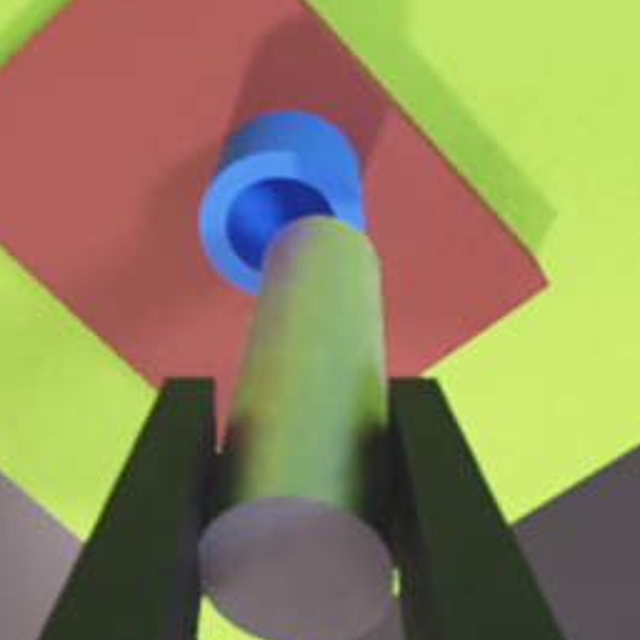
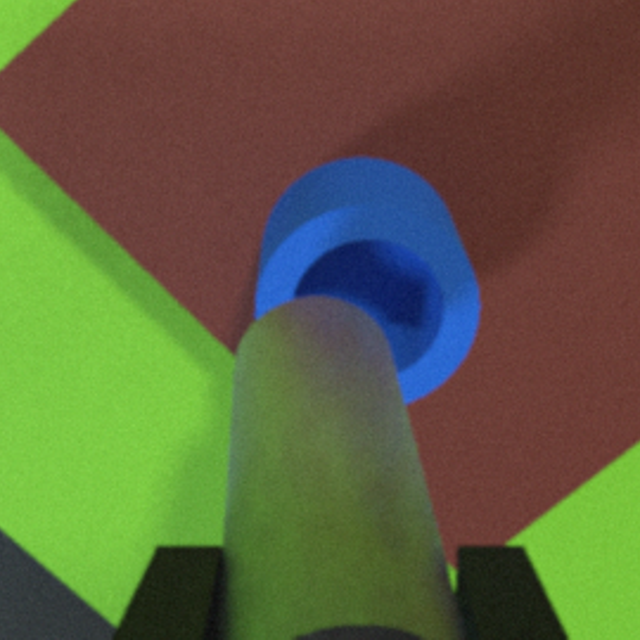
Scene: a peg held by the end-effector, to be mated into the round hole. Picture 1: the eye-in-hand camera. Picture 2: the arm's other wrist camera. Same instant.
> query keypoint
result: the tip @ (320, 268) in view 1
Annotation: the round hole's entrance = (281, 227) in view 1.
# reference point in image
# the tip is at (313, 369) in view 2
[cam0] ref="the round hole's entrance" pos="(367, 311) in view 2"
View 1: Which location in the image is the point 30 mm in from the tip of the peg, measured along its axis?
(302, 478)
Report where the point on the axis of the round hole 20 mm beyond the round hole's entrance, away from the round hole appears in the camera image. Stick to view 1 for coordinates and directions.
(269, 320)
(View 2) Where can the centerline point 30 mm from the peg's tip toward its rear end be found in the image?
(338, 623)
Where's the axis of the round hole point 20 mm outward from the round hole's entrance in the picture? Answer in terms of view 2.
(383, 423)
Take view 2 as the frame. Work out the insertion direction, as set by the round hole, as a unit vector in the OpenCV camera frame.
[-0.04, -0.24, 0.97]
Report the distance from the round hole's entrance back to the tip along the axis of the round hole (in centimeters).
1.0 cm
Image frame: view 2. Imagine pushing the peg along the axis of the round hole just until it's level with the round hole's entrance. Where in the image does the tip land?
(312, 316)
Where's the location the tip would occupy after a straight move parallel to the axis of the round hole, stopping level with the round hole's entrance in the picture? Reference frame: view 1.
(321, 225)
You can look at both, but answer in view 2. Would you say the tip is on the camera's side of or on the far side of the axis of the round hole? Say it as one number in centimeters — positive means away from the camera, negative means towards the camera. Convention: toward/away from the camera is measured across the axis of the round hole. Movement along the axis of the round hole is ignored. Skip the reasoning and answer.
0.0
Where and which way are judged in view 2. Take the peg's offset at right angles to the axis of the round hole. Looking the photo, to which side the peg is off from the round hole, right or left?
Left
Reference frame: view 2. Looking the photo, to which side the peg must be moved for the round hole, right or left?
Right
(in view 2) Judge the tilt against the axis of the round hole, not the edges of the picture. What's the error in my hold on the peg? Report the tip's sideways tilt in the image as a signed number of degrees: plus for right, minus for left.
-2°
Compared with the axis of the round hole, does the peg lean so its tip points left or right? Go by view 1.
right
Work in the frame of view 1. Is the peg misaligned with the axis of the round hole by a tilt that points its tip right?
yes
